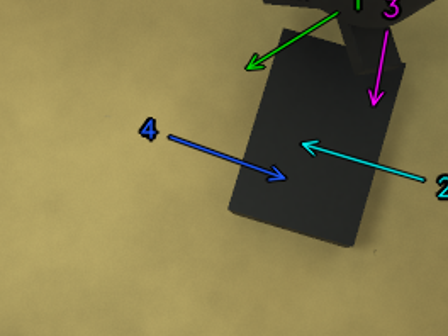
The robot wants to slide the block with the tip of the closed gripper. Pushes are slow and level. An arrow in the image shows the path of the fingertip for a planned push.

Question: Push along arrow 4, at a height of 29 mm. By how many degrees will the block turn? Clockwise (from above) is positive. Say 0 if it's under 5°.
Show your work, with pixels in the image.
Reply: The push goes from [170, 137] to [283, 177].
In the image, it goes mostly right.
The center of mass is at [315, 142].
The push's line passes below the center of mass.
Pushing right, below the center of mass, turns it counterclockwise.
Answer: -37
